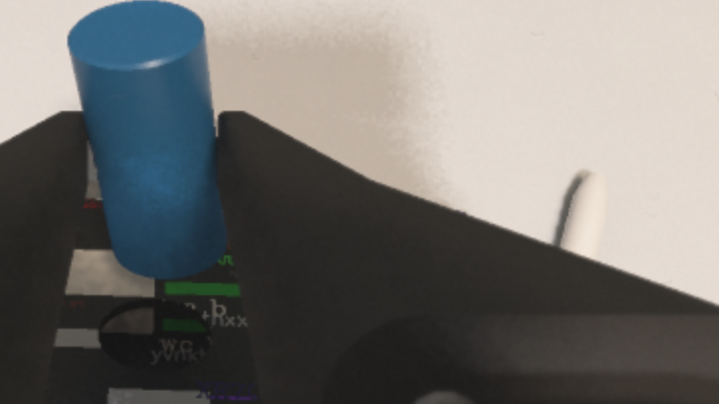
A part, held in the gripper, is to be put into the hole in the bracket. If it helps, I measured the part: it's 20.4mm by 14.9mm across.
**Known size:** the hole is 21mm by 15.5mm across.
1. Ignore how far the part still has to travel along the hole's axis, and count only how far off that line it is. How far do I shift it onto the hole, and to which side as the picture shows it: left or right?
2.1 mm to the left
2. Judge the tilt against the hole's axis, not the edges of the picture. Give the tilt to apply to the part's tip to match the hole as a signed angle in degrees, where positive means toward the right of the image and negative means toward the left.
-7°
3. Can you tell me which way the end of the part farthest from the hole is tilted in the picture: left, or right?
Left
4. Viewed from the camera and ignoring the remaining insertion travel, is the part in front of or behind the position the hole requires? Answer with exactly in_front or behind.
behind
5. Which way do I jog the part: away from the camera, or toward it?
toward
